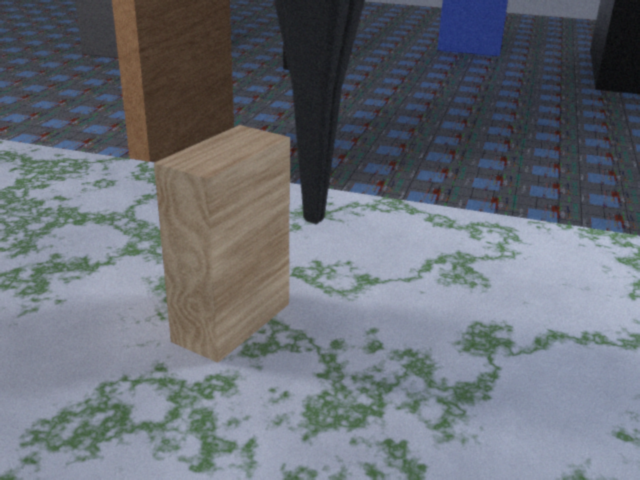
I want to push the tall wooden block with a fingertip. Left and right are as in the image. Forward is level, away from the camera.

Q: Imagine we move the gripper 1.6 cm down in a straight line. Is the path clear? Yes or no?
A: Yes
